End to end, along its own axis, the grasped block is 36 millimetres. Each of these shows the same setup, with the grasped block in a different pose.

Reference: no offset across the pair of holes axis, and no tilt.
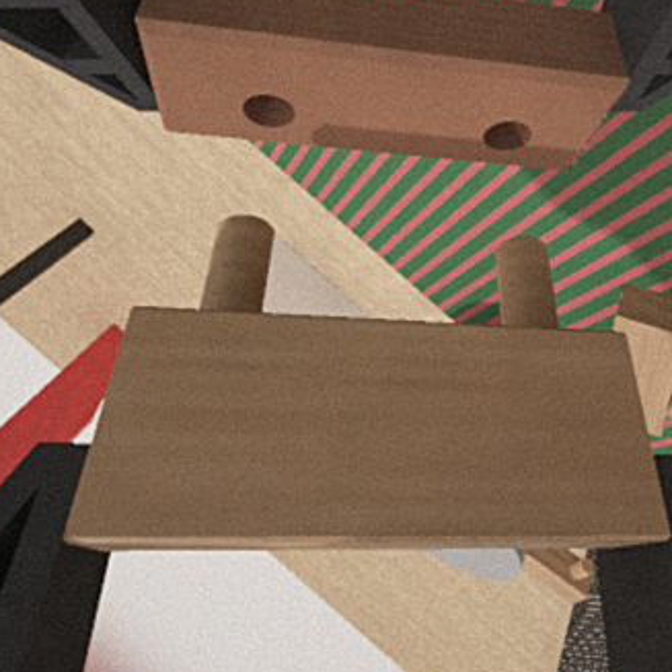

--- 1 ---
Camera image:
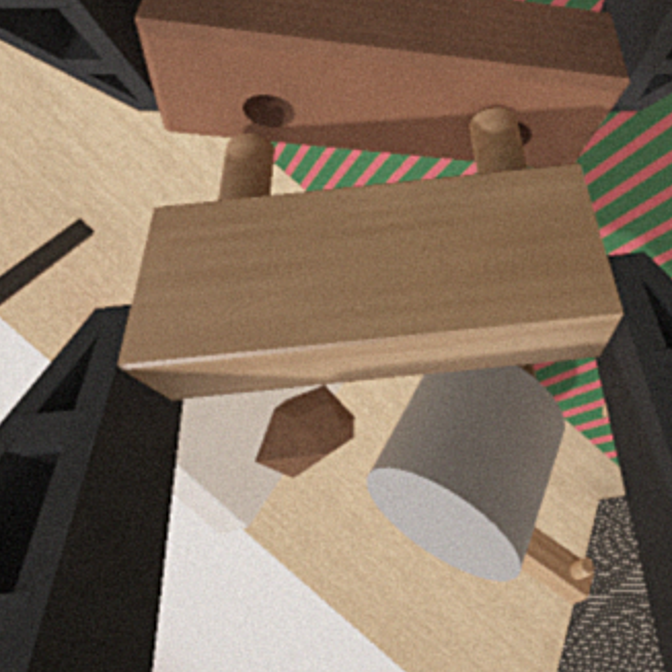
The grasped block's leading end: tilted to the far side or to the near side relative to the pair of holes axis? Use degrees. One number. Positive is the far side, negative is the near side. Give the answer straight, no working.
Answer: 0

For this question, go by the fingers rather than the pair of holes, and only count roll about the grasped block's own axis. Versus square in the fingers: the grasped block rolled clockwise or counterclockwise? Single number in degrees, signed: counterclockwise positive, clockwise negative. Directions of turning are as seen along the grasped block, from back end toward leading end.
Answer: 0

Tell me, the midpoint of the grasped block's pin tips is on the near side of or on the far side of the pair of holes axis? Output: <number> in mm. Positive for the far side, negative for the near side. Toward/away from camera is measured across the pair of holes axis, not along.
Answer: 0.3
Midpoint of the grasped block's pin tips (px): (371, 132)

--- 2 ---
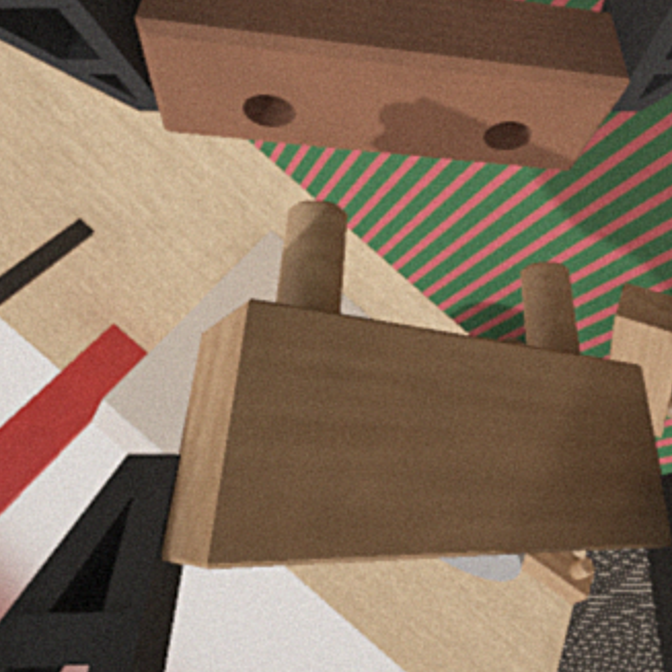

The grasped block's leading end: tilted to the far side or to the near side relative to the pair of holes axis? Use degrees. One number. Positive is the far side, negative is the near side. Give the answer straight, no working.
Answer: -5

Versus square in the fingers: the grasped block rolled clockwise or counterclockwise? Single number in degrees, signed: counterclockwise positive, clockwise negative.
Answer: -23

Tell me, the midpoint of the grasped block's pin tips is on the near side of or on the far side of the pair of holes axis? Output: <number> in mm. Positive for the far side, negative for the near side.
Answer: 0.9
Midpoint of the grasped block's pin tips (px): (443, 243)

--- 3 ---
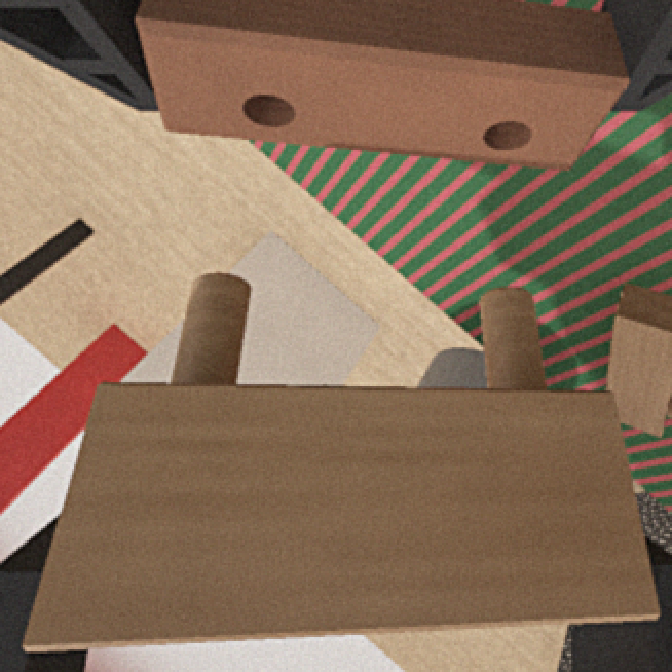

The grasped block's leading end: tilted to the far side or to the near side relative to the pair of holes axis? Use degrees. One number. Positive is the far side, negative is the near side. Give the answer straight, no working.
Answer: 0

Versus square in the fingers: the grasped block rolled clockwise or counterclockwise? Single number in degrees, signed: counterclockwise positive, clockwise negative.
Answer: 0

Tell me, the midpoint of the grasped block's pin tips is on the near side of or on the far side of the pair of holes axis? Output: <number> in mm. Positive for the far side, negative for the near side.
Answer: 2.5
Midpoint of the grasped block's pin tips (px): (370, 289)

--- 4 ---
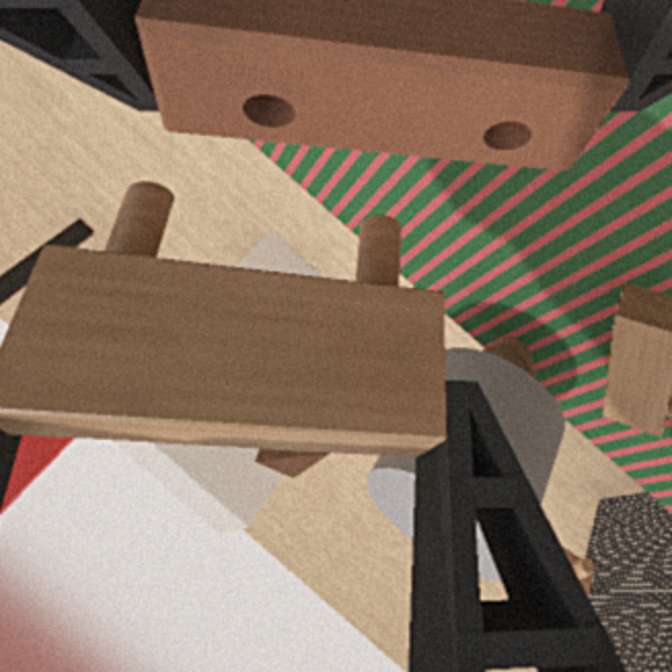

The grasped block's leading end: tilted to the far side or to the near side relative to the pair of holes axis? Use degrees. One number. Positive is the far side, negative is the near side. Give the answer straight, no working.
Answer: 0

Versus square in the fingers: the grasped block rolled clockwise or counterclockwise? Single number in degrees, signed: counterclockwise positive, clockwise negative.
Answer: -2

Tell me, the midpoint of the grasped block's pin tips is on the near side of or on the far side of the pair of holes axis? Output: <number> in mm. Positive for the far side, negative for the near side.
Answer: 17.9
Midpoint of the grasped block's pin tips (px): (271, 207)
